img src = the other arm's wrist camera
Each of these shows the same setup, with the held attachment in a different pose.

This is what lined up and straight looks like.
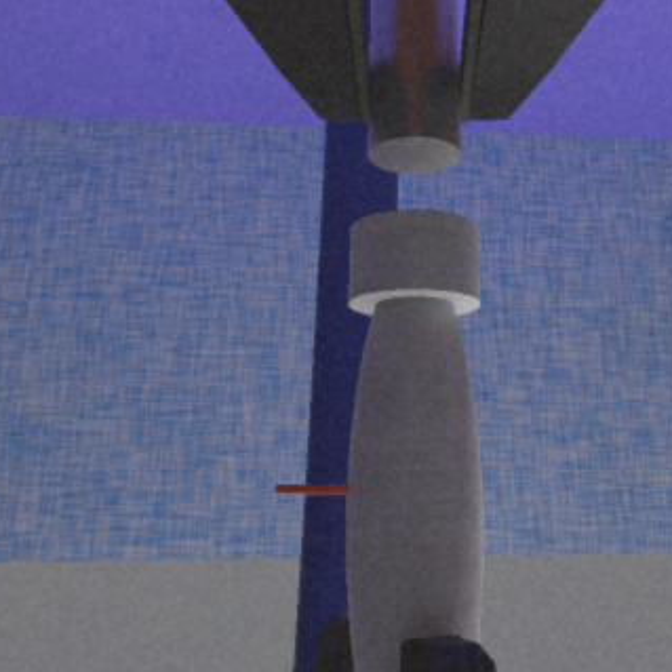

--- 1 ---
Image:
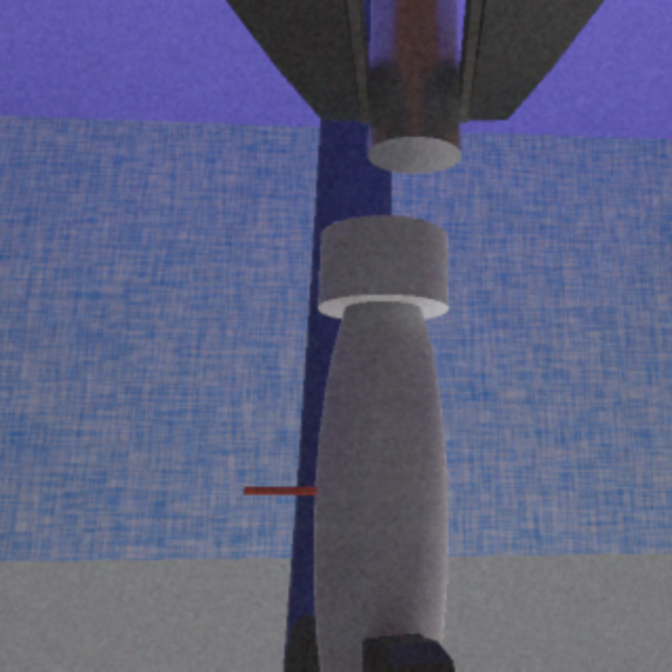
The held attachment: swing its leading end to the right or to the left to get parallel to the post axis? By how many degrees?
0°
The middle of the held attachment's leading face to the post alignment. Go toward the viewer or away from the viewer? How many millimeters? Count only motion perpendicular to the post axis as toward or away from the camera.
2.0 mm toward
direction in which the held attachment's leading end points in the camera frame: [0.00, -0.93, 0.38]

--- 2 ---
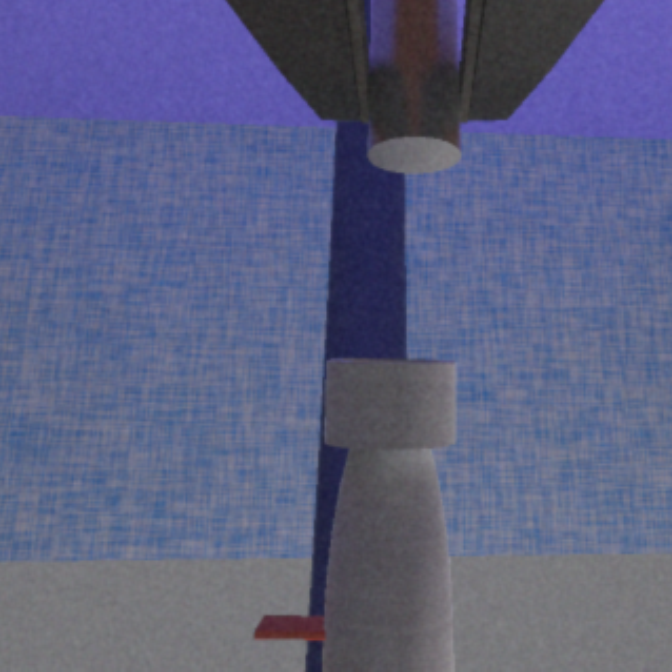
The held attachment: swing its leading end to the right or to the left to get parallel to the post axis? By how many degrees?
0°
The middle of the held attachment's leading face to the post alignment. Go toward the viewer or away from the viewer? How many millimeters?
5.9 mm toward
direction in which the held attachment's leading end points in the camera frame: [0.01, -0.98, 0.22]

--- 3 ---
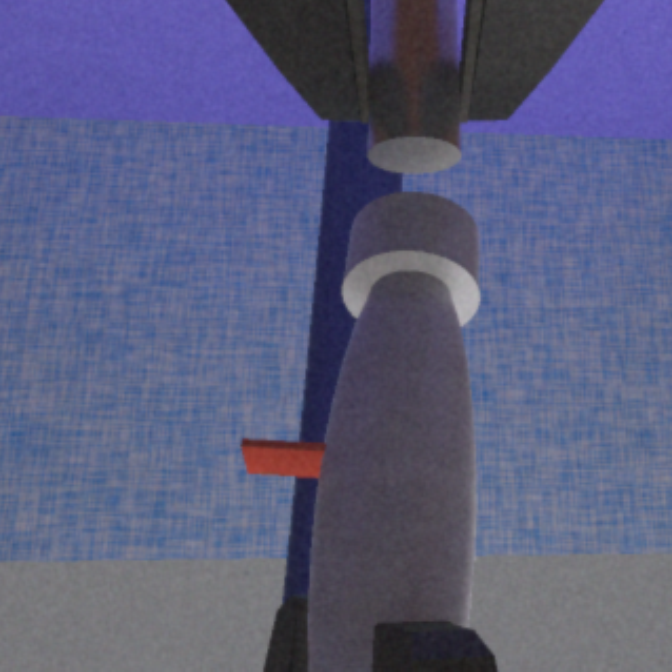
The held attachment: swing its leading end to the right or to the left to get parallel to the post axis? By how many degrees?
3° left
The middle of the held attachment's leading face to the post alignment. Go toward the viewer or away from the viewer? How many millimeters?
0.1 mm away
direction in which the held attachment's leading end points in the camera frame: [0.05, -0.67, 0.74]

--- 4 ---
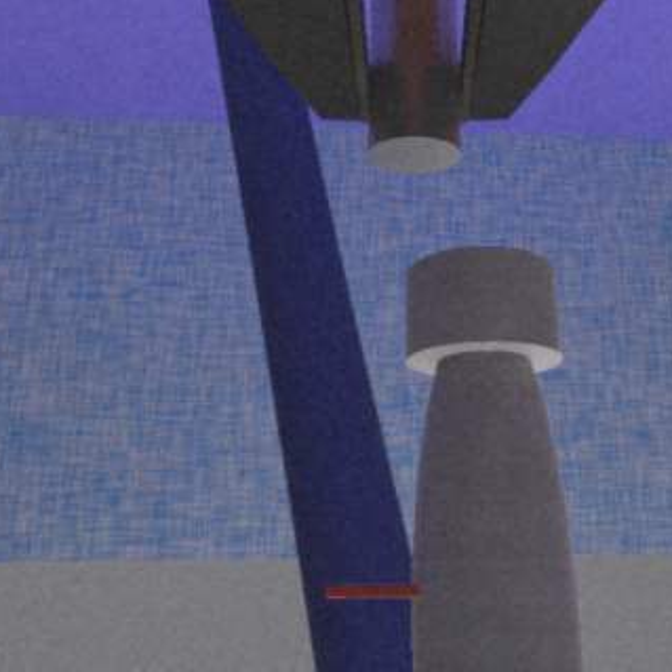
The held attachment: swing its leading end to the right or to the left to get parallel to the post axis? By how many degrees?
1° right
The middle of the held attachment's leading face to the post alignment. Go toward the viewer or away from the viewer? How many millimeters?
13.2 mm away
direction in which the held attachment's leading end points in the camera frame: [-0.01, -0.89, 0.45]

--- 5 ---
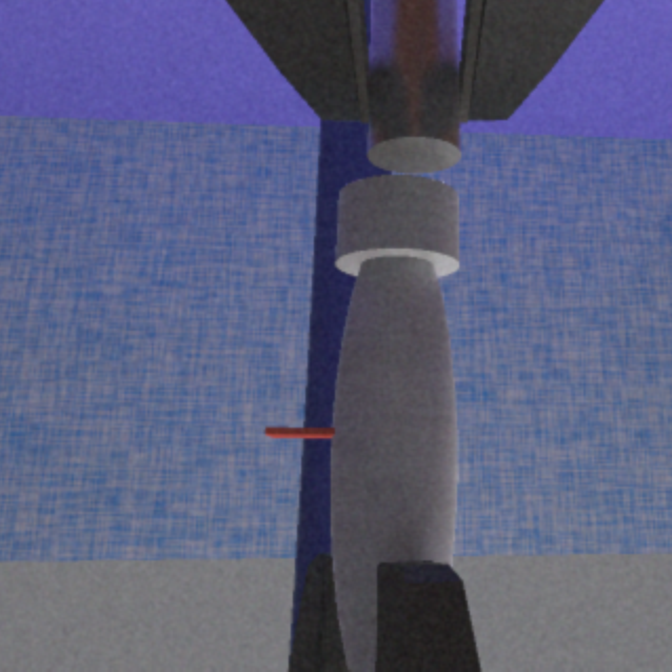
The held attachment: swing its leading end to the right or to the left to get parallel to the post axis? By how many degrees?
1° left
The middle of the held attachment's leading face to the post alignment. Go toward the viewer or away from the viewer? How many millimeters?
5.2 mm toward
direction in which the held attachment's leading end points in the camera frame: [0.01, -0.93, 0.37]

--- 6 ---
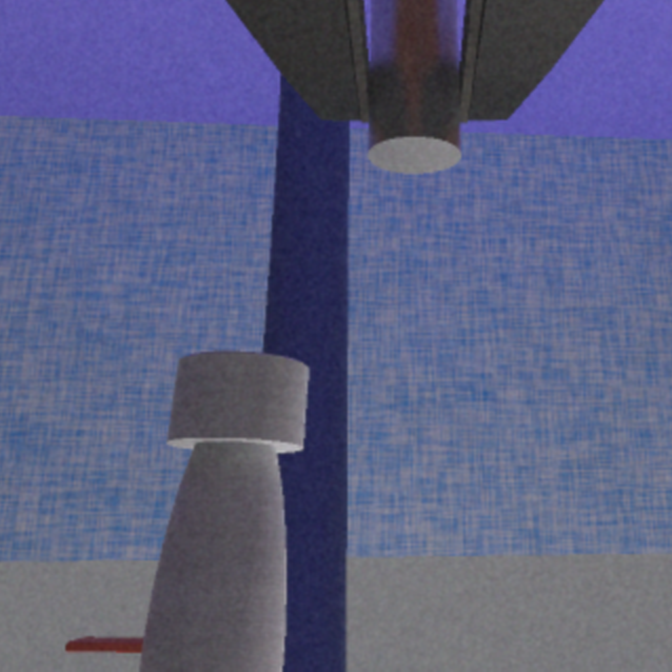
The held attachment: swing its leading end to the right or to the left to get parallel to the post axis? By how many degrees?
1° left
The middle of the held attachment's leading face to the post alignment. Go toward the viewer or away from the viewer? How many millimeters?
9.0 mm toward
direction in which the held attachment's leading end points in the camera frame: [0.02, -0.90, 0.43]

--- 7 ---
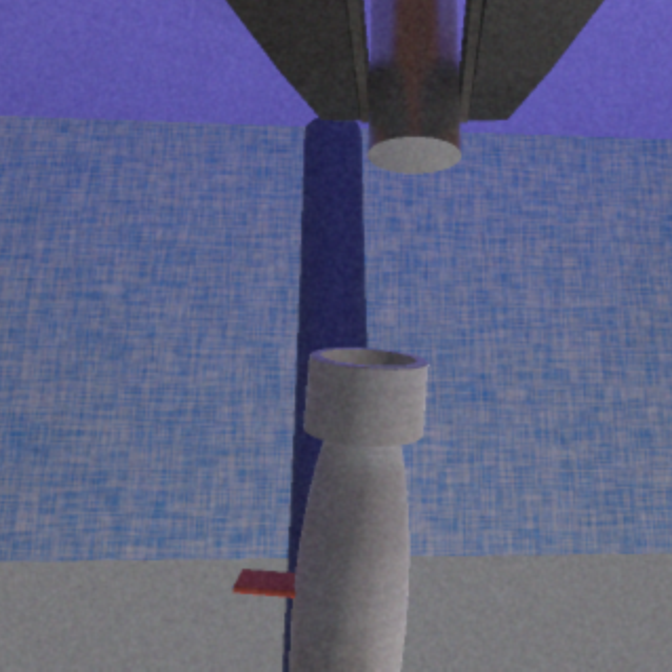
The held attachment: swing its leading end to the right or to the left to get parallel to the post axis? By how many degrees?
4° left
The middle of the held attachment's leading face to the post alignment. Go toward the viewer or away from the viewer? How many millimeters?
15.7 mm toward
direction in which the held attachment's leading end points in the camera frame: [0.07, -0.99, 0.08]
